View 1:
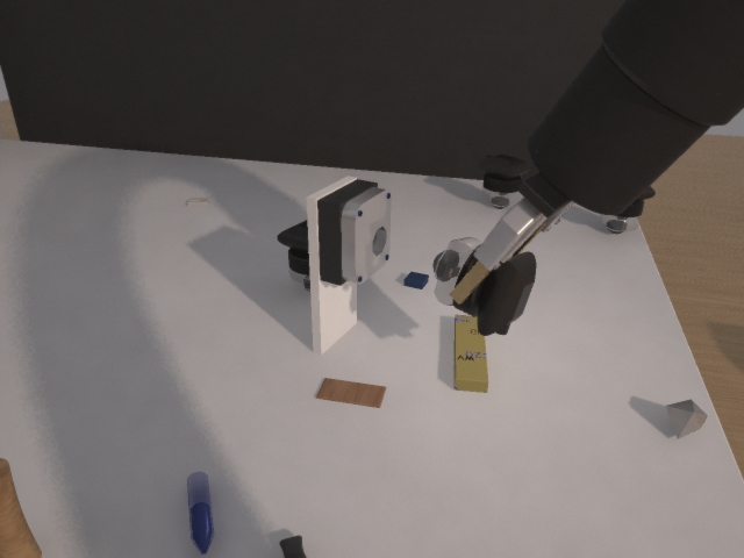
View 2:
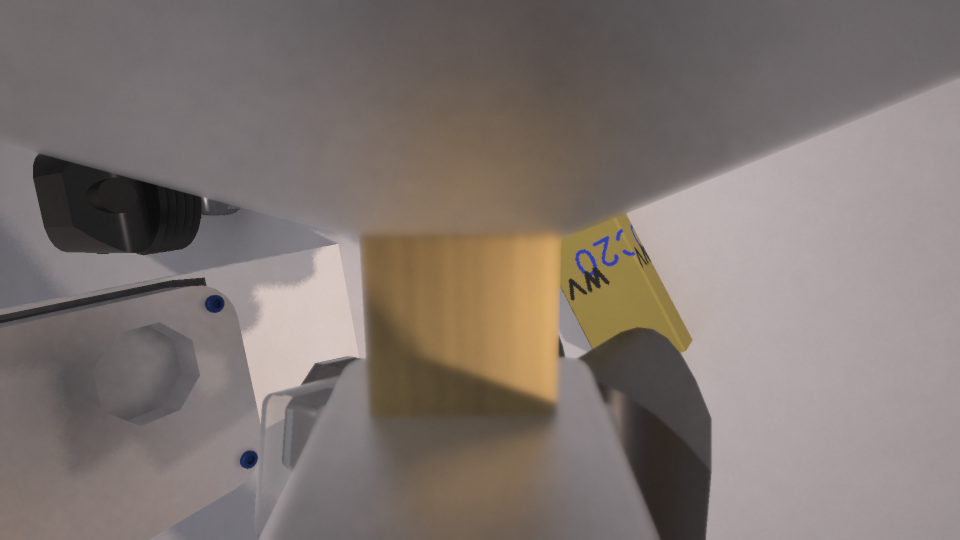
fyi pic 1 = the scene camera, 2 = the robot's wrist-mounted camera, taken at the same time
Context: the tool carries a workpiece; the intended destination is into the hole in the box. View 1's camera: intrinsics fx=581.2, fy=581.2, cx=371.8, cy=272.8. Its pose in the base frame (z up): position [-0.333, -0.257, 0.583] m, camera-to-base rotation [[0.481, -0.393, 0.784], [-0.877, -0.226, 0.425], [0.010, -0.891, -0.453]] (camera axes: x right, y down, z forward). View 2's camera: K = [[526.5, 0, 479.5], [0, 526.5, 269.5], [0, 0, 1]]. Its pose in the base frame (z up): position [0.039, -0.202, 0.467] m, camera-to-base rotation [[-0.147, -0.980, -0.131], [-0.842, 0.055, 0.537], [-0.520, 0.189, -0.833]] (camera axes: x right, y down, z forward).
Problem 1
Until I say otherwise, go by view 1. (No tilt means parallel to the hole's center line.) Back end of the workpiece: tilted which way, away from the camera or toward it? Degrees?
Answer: Toward the camera, 5°

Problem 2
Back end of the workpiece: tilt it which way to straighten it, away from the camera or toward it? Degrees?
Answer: Away from the camera, 5°

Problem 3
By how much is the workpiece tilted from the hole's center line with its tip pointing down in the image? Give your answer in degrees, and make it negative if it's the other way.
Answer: -10

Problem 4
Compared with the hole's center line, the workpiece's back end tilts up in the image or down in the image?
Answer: down

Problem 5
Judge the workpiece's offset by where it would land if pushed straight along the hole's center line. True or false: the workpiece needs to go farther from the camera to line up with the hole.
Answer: True

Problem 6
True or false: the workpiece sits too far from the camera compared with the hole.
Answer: False

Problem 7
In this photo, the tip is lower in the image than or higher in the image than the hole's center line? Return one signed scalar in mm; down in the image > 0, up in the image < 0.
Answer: 4.5

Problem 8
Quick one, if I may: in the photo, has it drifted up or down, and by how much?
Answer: Down, 4.5 mm
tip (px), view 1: (437, 261)
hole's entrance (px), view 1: (379, 241)
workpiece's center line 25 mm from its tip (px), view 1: (468, 275)
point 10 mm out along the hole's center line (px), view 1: (391, 244)
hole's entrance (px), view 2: (150, 373)
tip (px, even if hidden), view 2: (305, 413)
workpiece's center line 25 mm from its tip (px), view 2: (428, 442)
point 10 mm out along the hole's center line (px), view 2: (174, 375)
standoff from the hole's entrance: 47.9 mm
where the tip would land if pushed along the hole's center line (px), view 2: (165, 394)
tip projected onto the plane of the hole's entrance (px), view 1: (375, 246)
